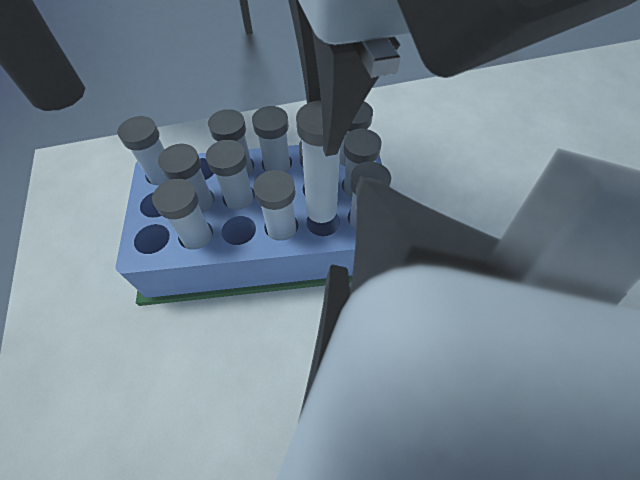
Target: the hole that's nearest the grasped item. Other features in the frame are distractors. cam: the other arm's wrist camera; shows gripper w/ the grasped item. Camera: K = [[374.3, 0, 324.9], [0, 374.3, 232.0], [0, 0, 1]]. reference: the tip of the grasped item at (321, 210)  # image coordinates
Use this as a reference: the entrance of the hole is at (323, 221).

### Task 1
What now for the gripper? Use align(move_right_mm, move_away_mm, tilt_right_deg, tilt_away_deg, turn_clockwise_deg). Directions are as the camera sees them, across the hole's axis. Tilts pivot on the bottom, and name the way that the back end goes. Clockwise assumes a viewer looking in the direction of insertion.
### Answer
align(1.1, -0.1, 0, 0, 0)
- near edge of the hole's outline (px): (323, 236)
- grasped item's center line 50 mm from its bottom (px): (321, 162)
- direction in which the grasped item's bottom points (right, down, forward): [0.00, 0.53, 0.85]
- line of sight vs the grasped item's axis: 35 degrees
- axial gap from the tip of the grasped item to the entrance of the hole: 13.8 mm
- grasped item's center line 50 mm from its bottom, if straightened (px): (321, 162)
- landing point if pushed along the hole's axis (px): (321, 221)
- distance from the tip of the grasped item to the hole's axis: 1.1 mm
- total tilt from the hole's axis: 0 degrees
